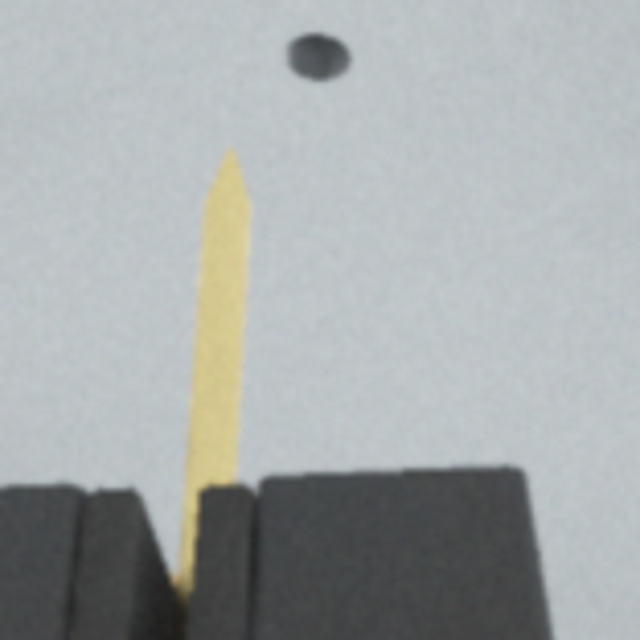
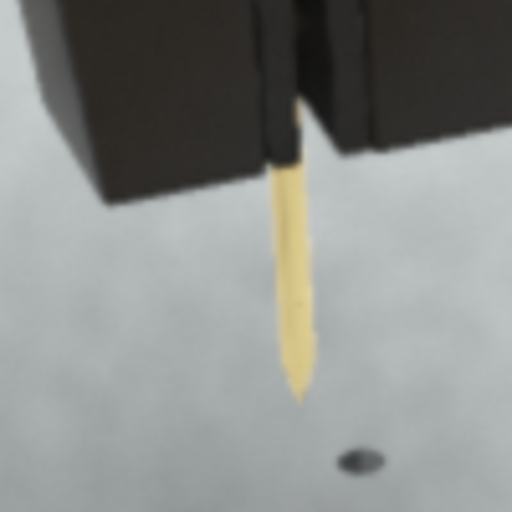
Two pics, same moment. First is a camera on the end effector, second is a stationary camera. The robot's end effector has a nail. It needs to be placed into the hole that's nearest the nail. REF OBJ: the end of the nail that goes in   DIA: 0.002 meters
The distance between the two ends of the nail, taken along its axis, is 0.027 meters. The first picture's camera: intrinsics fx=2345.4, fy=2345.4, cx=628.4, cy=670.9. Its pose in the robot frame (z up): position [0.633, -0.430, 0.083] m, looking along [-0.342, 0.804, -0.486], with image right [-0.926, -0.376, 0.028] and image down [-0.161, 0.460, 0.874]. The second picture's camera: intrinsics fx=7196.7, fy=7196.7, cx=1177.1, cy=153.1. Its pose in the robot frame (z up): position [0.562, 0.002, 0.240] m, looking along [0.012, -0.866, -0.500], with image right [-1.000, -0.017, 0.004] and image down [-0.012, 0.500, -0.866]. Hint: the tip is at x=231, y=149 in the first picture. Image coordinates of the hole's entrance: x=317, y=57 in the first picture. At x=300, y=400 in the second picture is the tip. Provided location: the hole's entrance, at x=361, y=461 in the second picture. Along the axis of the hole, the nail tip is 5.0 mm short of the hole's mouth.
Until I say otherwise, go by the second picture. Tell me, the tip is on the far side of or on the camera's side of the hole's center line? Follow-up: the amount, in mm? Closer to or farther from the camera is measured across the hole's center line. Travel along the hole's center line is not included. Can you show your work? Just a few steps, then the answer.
The second picture: tip at x=300, y=400, hole at x=361, y=461
The first picture: tip at x=231, y=149, hole at x=317, y=57
Let g be the gap along the axis, d the offset away from the second picture's camera, and s the offset to the right in the second picture
s ≈ -3.3 mm
In the second picture it looks 3.8 mm out along the axis: 0.85 g + 0.53 d = 3.8
In the first picture it looks 4.0 mm out along the axis: 0.72 g - 0.69 d + 0.06 s = 4.0
Solving: g = 5.0 mm, d = -0.9 mm
Answer: camera's side, 0.9 mm
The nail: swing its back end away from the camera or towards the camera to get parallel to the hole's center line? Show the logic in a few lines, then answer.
Tip at x=300, y=400
10 mm back along its center line: x=292, y=257
If it were straight, that would be at x=290, y=254
The difference has a component of 3.5 px towards the camera
At about 8.78 px/mm, that's 3.5 / 8.78 = 0.4 mm
Its back end leans asin(0.4 / 10) = 2° that way, so its tip points away from the camera
Answer: away
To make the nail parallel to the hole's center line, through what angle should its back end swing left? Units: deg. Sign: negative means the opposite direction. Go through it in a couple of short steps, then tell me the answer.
Tip at x=300, y=400
10 mm back along its center line: x=292, y=257
If it were straight, that would be at x=290, y=254
The difference has a component of 1.4 px right
At about 17.38 px/mm, that's 1.4 / 17.38 = 0.1 mm
Its back end leans asin(0.1 / 10) = 1° that way, so its tip points left
Answer: 1
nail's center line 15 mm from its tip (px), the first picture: x=211, y=458
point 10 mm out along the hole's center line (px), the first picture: x=308, y=242
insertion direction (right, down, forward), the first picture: [-0.03, -0.87, 0.49]
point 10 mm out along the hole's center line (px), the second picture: x=352, y=317
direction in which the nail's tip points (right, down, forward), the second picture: [-0.02, 0.85, 0.53]
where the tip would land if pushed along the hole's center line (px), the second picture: x=305, y=472
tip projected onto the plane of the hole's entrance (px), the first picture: x=237, y=59
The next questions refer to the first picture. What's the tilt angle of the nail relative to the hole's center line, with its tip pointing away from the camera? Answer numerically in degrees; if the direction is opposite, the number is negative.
-2
